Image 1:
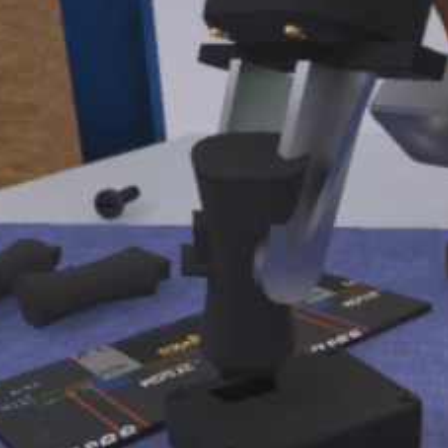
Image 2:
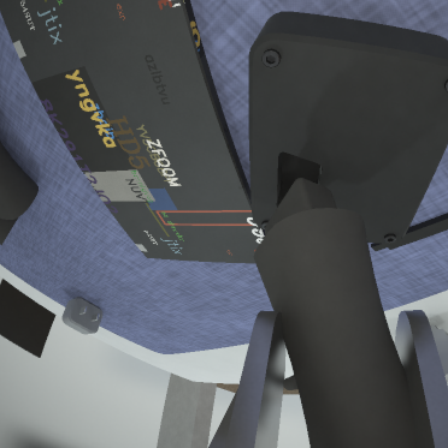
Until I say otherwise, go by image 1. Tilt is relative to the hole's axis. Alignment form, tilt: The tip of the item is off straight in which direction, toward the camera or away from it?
The tip is off straight by 18° away from the camera.
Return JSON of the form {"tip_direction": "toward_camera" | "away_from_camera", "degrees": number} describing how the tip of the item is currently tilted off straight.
{"tip_direction": "away_from_camera", "degrees": 18}
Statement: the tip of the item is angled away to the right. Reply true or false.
false
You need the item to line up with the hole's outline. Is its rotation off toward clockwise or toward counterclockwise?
It's off toward clockwise.
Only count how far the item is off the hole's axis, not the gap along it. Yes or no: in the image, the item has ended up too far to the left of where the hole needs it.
No
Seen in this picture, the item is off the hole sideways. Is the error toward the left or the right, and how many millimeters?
Toward the right, 1 mm
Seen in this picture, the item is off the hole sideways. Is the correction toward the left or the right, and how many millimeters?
Toward the left, 1 mm
